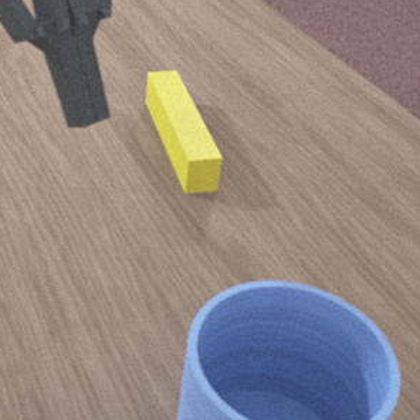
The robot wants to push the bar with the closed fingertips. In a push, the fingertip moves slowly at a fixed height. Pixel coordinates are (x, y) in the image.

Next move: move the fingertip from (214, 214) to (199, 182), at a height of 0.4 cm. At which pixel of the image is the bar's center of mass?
(180, 127)

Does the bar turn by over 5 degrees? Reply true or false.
false
